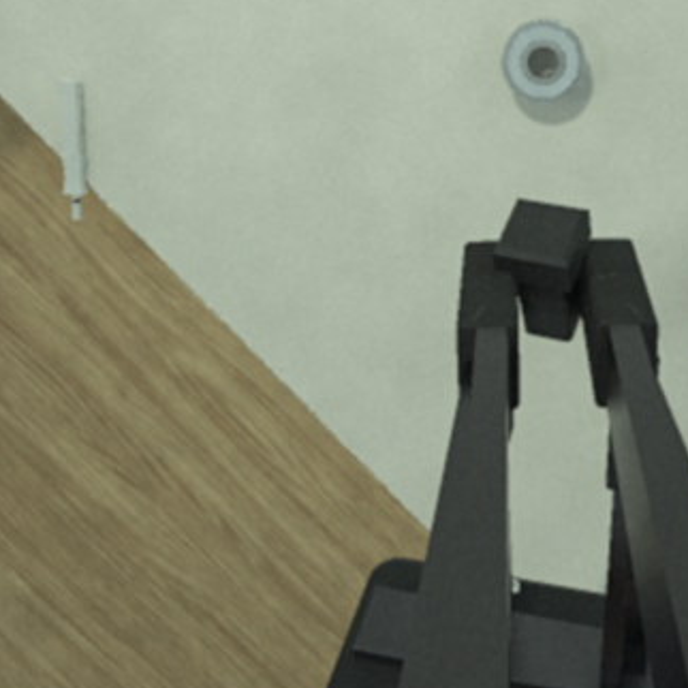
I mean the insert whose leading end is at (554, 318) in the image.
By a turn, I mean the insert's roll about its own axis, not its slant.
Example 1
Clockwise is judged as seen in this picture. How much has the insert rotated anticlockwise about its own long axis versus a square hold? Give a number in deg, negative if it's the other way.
-20

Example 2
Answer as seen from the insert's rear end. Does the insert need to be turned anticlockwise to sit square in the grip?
Yes

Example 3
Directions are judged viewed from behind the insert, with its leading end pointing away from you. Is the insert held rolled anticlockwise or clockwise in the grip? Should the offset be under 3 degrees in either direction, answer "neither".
Clockwise

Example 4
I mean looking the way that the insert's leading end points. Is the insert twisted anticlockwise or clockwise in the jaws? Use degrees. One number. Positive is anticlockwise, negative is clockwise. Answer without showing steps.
-20
